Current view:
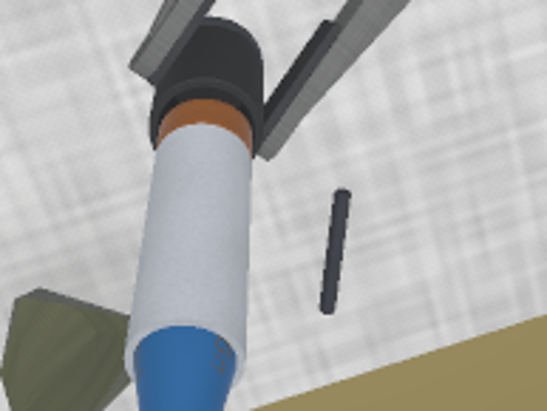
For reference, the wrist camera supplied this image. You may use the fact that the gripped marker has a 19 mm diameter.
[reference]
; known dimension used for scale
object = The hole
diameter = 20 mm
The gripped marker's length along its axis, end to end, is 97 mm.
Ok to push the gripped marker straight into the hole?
Not yet. Tilt the gripped marker's back end 6.8° nearer to the camera, pivoting on its leading end. Then push it straight in.
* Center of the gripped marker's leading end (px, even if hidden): (206, 135)
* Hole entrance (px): (206, 131)
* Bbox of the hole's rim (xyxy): [156, 86, 255, 173]
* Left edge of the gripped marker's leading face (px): (164, 131)
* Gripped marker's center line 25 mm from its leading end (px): (198, 213)
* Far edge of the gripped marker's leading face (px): (203, 168)
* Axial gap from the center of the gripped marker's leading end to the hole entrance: 1.9 mm
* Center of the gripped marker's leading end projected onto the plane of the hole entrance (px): (206, 131)
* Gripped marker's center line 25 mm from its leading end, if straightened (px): (200, 200)
